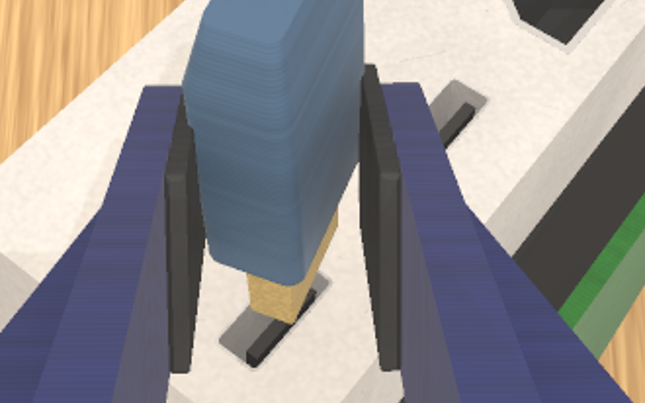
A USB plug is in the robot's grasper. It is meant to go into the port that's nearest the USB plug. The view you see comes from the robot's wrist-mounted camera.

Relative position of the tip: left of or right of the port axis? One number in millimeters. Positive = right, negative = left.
1.8

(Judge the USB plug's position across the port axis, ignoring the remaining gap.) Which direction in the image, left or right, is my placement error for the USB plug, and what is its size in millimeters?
Right, 1.8 mm

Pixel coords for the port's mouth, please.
(274, 311)

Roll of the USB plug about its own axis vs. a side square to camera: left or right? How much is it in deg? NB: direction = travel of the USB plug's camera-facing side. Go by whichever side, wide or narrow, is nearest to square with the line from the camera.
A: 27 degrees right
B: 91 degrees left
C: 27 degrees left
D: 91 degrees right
C

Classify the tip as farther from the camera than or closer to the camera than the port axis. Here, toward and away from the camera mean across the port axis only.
Farther

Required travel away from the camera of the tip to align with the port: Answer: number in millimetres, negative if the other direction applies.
-1.9

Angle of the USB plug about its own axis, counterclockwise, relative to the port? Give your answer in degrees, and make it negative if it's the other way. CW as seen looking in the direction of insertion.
15

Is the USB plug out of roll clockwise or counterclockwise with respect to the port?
Counterclockwise

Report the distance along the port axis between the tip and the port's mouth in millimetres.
5.4 mm

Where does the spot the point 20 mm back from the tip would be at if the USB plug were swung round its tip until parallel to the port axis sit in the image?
(304, 143)

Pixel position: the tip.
(295, 266)

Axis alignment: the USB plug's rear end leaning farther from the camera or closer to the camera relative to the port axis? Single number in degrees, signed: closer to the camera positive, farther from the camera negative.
1

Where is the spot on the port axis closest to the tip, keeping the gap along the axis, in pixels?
(276, 282)

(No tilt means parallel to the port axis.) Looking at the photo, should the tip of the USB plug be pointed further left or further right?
It should be pointed further left.

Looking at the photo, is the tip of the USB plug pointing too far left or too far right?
It's pointing too far right.

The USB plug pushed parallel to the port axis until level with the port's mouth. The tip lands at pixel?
(293, 295)

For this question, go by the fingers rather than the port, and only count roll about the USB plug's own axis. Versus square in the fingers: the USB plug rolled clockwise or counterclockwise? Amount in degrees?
23 degrees clockwise

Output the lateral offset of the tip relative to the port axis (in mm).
2.6
